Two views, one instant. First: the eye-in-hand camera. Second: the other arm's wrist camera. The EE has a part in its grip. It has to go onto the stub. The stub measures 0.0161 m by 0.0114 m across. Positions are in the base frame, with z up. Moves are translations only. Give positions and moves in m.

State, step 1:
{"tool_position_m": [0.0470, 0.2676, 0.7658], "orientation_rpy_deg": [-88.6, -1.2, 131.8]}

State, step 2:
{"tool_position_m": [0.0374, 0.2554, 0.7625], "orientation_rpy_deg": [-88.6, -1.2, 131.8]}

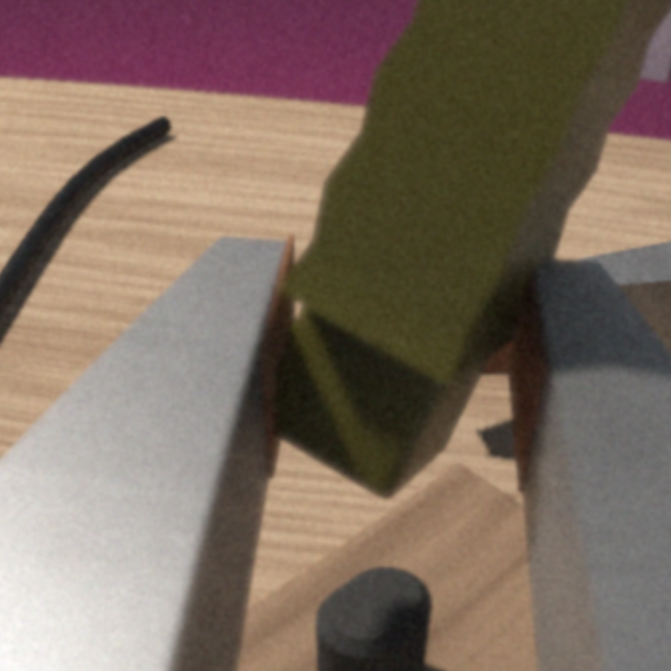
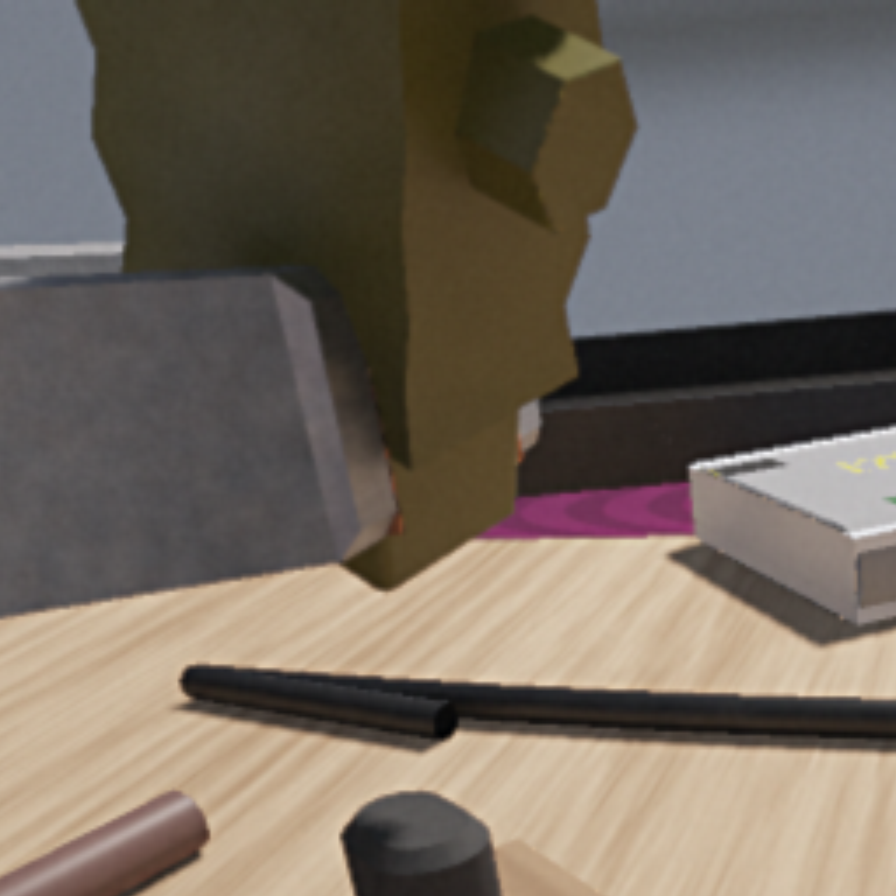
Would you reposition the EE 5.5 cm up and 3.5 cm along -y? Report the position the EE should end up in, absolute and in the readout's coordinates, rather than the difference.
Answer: [0.0374, 0.2204, 0.8175]
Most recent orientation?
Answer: [-88.6, -1.2, 131.8]
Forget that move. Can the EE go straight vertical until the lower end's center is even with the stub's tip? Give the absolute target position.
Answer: [0.0374, 0.2554, 0.7346]
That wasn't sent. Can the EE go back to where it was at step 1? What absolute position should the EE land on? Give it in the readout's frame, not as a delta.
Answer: [0.0470, 0.2676, 0.7658]
